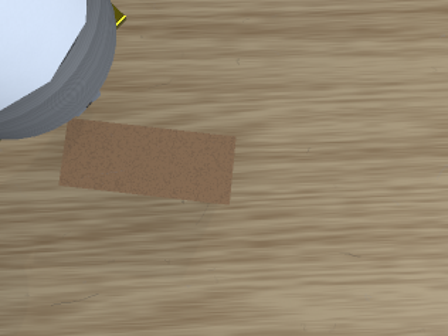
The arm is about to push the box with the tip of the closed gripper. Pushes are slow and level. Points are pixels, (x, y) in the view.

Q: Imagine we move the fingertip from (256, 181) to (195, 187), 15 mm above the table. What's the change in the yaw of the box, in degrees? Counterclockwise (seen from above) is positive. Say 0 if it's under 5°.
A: -19
